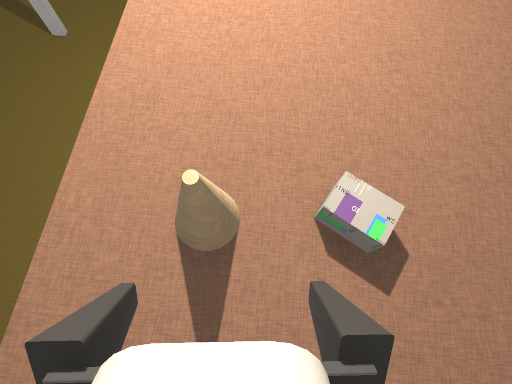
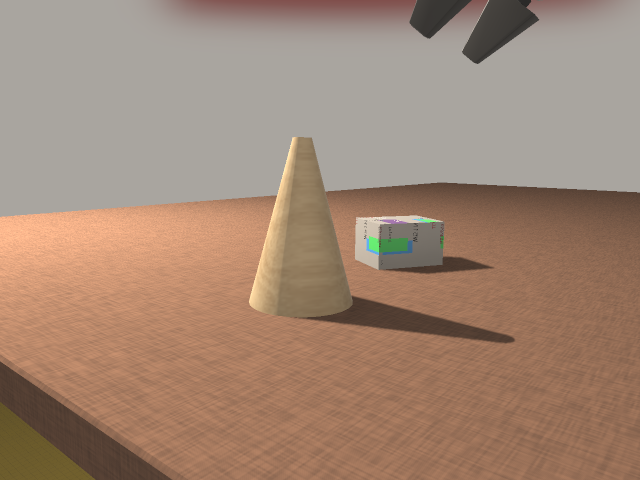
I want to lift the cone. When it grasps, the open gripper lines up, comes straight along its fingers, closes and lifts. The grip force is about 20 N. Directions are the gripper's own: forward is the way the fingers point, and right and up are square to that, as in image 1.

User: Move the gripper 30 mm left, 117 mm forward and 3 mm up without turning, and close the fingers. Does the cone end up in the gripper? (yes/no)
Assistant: no

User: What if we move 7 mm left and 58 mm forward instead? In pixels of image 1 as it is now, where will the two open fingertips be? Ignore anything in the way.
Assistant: [154, 240] and [281, 240]

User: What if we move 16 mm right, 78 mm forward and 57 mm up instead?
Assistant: [188, 156] and [314, 157]
